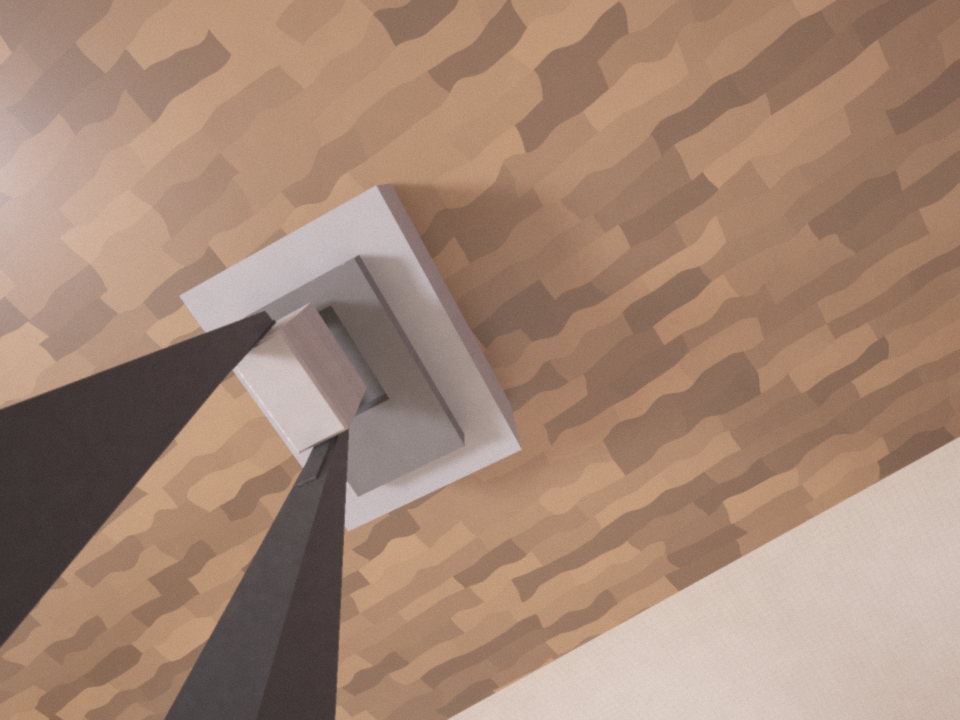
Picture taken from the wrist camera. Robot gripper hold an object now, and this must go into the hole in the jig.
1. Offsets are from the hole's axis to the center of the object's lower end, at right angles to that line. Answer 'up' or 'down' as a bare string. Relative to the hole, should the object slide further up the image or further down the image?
down
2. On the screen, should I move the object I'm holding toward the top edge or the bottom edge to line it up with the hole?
bottom
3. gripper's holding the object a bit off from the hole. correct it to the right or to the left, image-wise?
to the right
